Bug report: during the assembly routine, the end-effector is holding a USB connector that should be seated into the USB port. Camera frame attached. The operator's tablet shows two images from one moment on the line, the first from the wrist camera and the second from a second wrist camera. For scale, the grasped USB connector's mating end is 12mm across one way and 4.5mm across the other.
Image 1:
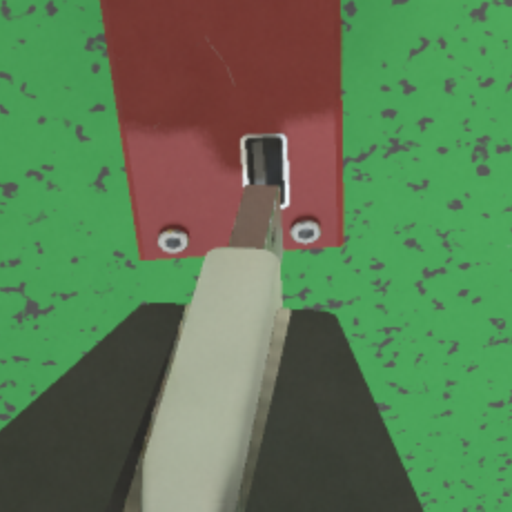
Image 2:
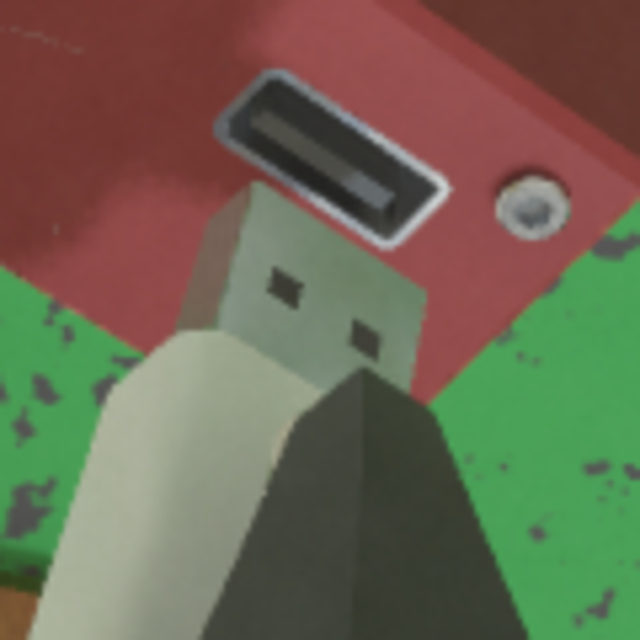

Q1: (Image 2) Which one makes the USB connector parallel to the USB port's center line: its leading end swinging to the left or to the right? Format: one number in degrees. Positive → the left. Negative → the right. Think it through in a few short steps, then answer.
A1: Leading end at (318, 255)
10 mm back along its center line: (283, 403)
If it were straight, that would be at (302, 385)
The difference has a component of 16.5 px to the left
At about 20.06 px/mm, that's 16.5 / 20.06 = 0.8 mm
Its tail end leans asin(0.8 / 10) = 5° that way, so its leading end points to the right
Final answer: +5
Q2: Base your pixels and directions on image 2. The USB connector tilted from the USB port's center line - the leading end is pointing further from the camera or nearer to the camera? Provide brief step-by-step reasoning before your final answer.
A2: If it were straight, the USB connector would be seen about 39° from end-on
It's seen about 46° from end-on
Its tail end leans 46 - 39 = 7° further from the camera, so its leading end points nearer to the camera
Final answer: nearer
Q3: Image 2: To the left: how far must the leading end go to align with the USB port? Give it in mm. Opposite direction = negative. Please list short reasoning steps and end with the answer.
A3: Leading end at (318, 255), USB port at (332, 159)
Gap along the axis ≈ 8.8 mm
Pushed straight in, it lands at (331, 156)
Its miss has a component of 1.2 px to the left
Scale that way ≈ 17.4 px/mm
Offset = 1.2 / 17.4 = 0.1 mm
Final answer: -0.1
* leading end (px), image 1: (264, 218)
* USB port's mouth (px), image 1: (265, 172)
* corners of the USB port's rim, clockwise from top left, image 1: (244, 138), (282, 136), (285, 204), (249, 207)
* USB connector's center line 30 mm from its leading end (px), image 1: (211, 437)
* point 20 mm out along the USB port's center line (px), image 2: (300, 406)
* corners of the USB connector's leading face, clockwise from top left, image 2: (205, 220), (255, 174), (430, 289), (379, 332)
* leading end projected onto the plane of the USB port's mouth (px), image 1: (266, 171)
